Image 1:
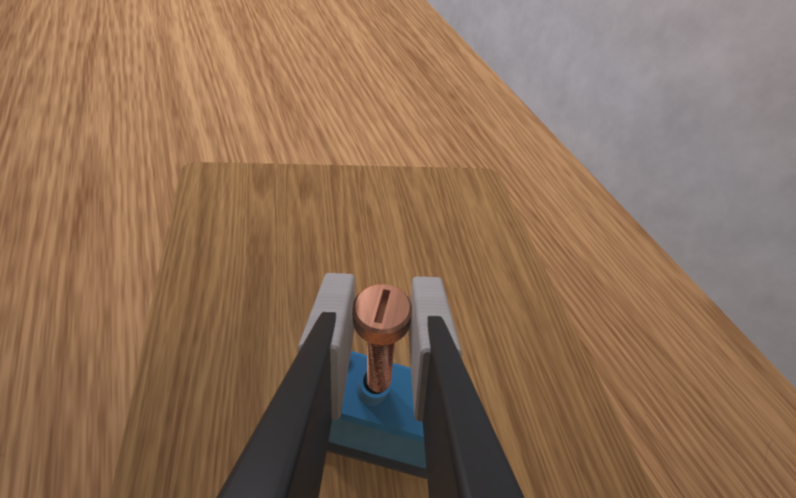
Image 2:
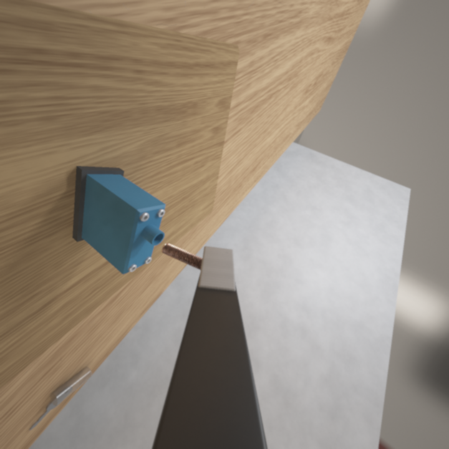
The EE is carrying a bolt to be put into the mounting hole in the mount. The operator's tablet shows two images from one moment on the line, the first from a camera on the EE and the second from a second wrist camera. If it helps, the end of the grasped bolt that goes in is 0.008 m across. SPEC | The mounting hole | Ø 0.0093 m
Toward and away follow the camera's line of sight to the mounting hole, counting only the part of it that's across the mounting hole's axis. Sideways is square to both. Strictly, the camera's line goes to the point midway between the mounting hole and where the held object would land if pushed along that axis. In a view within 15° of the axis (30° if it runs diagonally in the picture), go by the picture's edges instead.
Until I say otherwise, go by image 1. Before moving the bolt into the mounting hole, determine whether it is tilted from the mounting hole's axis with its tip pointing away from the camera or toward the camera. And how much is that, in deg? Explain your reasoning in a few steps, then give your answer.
Tip at x=379, y=381
30 mm back along its center line: x=381, y=333
If it were straight, that would be at x=396, y=348
The difference has a component of 7.0 px away from the camera
At about 3.42 px/mm, that's 7.0 / 3.42 = 2.0 mm
Its rear end leans asin(2.0 / 30) = 4° that way, so its tip points toward the camera
So: Toward, 4 degrees

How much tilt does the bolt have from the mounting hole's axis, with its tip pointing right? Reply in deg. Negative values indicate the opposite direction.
10

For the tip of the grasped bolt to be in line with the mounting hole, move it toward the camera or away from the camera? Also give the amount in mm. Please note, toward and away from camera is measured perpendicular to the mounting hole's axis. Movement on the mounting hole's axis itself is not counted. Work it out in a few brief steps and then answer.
Image 1: tip at x=379, y=381, mounting hole at x=375, y=381
Image 2: tip at x=165, y=247, mounting hole at x=158, y=238
Let g be the gap along the axis, d the offset away from image 1's camera, and s the offset to the right in image 1
s ≈ 1.1 mm
In image 1 it looks 0.5 mm out along the axis: 0.31 g + 0.95 d - 0.01 s = 0.5
In image 2 it looks 7.4 mm out along the axis: 0.86 g + 0.44 d + 0.24 s = 7.4
Solving: g = 9.6 mm, d = -2.6 mm
So: Away, 2.6 mm
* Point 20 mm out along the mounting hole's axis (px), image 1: x=384, y=362
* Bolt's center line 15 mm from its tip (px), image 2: x=183, y=256
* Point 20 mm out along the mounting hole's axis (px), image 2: x=179, y=254
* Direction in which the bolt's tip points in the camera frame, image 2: [-0.91, -0.33, 0.26]
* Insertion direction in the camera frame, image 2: [-0.82, -0.50, 0.29]
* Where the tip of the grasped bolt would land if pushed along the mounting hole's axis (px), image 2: x=155, y=240
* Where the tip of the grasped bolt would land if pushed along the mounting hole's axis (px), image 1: x=375, y=389

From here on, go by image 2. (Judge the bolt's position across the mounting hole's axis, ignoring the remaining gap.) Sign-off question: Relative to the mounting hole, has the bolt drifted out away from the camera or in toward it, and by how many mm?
In toward the camera, 1.8 mm
